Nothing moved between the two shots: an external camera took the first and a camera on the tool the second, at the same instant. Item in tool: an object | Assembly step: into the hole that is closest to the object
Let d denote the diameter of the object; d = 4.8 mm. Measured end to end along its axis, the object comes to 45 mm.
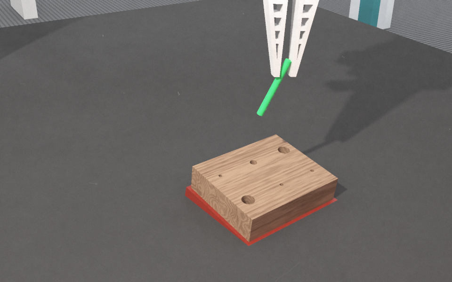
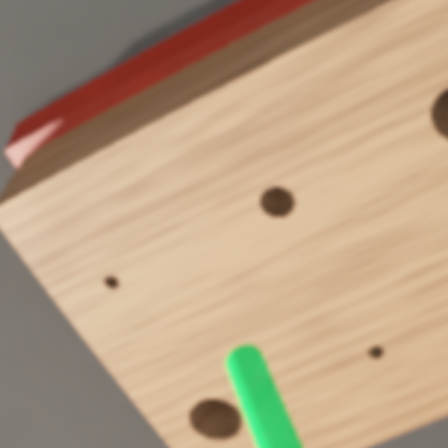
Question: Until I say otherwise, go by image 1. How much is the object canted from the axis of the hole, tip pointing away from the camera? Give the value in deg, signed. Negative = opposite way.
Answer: -6
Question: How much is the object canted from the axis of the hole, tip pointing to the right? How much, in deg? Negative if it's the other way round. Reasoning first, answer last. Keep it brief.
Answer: Tip at (259, 114)
30 mm back along its center line: (279, 78)
If it were straight, that would be at (265, 76)
The difference has a component of 14.1 px to the right
At about 1.47 px/mm, that's 14.1 / 1.47 = 9.6 mm
Its rear end leans asin(9.6 / 30) = 19° that way, so its tip points to the left
Final answer: -19
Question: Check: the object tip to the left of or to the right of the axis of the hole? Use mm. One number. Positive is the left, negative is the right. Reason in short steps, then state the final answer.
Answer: Tip at (259, 114), hole at (253, 162)
Gap along the axis ≈ 41.9 mm
Pushed straight in, it lands at (253, 161)
Its miss has a component of 0.3 px to the left
Scale that way ≈ 1.33 px/mm
Offset = 0.3 / 1.33 = 0.2 mm
Final answer: 0.2
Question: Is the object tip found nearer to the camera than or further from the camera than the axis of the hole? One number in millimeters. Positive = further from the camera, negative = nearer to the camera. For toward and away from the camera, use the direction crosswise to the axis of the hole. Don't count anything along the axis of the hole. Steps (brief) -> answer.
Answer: Image 1: tip at (259, 114), hole at (253, 162)
Image 2: tip at (244, 360), hole at (277, 202)
Let g be the gap along the axis, d the offset away from image 1's camera, and s the offset to the right in image 1
s ≈ -0.2 mm
In image 1 it looks 34.7 mm out along the axis: 0.81 g + 0.58 d = 34.7
In image 2 it looks 19.4 mm out along the axis: 0.48 g - 0.87 d + 0.06 s = 19.4
Solving: g = 42.2 mm, d = 0.9 mm
Final answer: 0.9
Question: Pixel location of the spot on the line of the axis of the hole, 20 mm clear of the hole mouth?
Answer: (256, 140)
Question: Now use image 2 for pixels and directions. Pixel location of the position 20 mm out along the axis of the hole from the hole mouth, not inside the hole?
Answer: (263, 271)
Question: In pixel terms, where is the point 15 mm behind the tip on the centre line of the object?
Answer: (275, 435)
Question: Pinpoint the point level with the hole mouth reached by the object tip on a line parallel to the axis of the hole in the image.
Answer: (277, 196)
